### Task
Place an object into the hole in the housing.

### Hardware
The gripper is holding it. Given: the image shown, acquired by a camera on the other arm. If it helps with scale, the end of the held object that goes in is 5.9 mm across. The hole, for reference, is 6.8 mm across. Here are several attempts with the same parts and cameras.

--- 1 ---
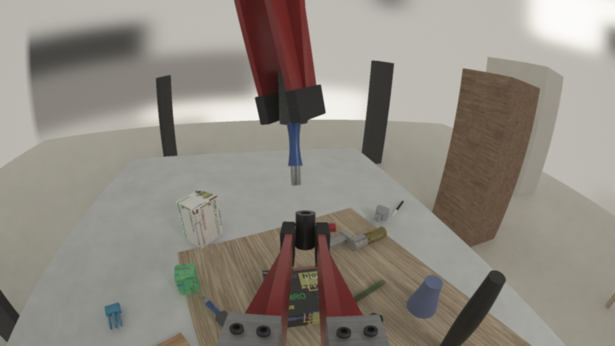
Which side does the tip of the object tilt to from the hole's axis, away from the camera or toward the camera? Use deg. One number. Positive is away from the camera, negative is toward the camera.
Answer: -4.1

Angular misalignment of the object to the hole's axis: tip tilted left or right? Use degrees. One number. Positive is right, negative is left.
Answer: 3.3
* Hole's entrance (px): (305, 212)

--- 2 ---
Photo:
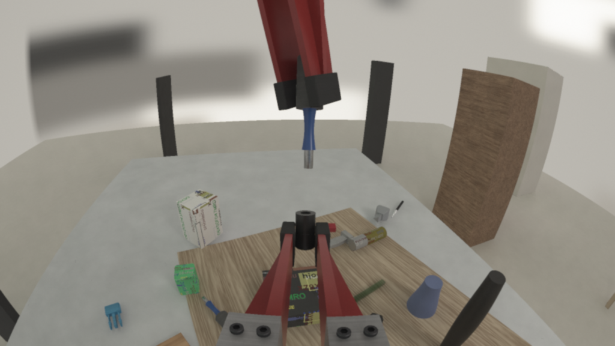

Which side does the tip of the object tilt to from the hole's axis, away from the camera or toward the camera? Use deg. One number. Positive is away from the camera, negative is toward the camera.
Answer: 0.0

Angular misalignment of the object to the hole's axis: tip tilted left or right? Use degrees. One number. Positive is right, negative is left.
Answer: 0.0
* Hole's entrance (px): (305, 212)

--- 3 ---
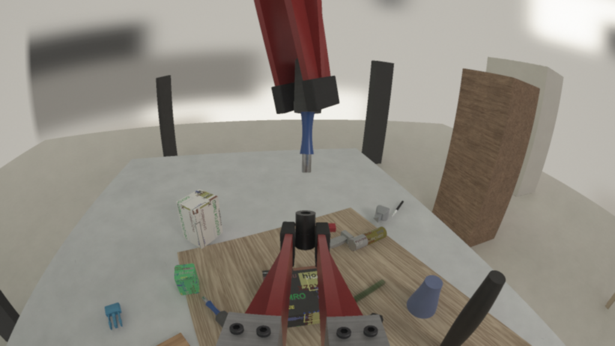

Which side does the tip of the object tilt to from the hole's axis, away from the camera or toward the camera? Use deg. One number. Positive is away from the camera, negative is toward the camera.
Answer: 0.0

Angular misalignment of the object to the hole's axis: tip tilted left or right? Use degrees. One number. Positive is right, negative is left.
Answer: 0.0
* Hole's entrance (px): (305, 212)

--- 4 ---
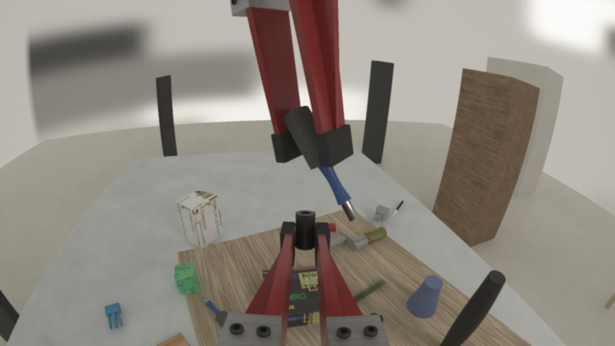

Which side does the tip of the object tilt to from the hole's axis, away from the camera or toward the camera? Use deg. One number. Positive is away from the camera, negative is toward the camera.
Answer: -10.2

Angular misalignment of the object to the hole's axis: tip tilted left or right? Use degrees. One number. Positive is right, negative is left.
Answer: 30.4
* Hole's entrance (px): (305, 212)

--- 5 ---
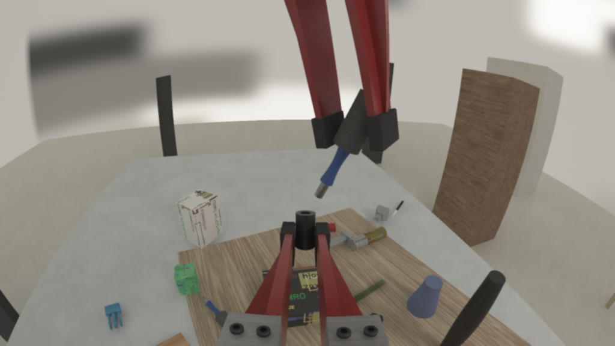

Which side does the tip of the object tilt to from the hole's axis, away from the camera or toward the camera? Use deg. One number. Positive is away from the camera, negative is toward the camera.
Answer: 20.2

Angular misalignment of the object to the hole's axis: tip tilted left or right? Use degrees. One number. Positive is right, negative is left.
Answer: -24.1
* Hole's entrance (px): (305, 212)
